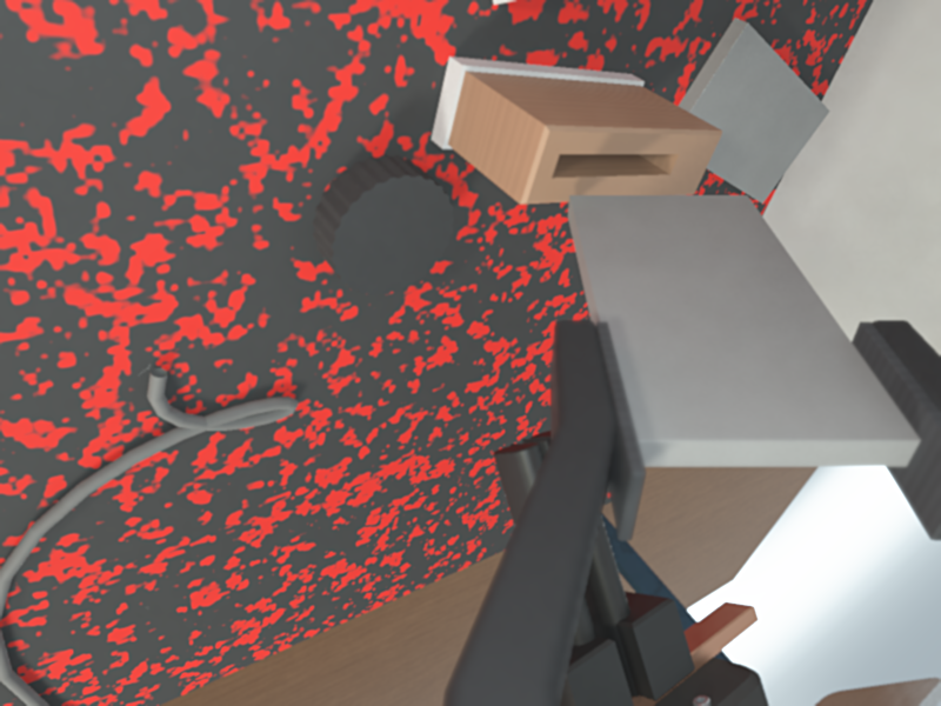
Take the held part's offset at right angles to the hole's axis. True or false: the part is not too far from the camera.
False
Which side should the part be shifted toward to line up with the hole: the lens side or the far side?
the lens side
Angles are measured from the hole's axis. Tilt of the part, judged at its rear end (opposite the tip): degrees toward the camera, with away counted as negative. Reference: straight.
31°
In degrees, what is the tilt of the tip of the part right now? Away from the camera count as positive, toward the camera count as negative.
+31°
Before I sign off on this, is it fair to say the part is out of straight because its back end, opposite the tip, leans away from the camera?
No
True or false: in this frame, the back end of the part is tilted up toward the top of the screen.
False
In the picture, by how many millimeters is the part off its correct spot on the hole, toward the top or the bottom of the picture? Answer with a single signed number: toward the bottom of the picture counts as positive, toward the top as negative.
+3.5 mm
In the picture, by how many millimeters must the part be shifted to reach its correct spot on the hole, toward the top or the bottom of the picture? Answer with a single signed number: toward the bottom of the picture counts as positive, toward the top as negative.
-3.5 mm
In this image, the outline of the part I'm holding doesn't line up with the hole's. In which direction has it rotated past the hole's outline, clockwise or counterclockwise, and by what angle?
Counterclockwise, 15°.
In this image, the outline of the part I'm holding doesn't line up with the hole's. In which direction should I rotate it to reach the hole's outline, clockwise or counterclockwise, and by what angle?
Clockwise, 15°.
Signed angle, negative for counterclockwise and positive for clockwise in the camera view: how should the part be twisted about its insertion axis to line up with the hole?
15°
